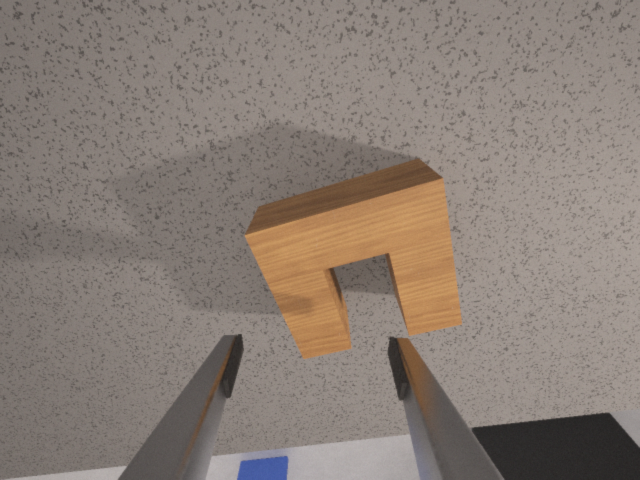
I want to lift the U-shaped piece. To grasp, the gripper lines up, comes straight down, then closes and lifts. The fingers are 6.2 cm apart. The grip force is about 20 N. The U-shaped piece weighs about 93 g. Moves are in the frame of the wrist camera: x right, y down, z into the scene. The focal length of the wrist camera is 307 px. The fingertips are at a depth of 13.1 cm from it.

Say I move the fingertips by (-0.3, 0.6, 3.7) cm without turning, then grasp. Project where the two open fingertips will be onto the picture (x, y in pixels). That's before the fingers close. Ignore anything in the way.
(254, 330) and (367, 332)

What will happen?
It's held firmly, and lifts cleanly.

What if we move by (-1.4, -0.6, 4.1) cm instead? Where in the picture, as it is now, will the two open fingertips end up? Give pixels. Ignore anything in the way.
(236, 307) and (346, 309)

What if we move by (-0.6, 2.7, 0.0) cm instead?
(229, 404) and (374, 406)

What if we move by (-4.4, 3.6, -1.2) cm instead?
(121, 444) and (281, 446)

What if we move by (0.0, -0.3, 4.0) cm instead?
(261, 312) and (372, 313)
